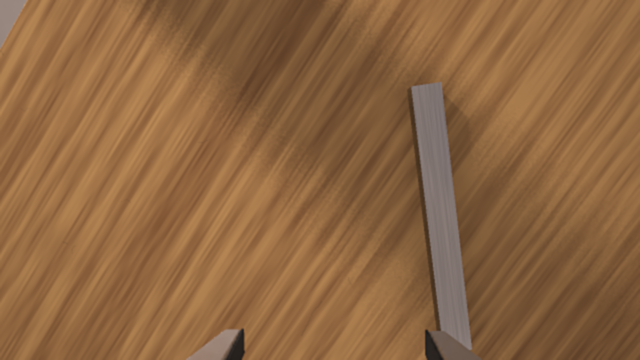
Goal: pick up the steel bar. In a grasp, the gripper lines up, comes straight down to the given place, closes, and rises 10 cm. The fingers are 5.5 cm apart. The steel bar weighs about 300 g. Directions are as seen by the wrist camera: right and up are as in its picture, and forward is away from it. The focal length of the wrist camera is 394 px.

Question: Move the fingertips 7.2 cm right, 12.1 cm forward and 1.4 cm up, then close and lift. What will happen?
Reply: It's held firmly, and lifts cleanly.

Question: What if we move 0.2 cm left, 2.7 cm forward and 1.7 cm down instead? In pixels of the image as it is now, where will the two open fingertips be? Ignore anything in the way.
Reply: (251, 357) and (399, 358)

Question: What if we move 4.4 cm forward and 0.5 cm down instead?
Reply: (264, 309) and (396, 310)

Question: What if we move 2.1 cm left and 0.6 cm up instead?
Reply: (176, 322) and (355, 323)
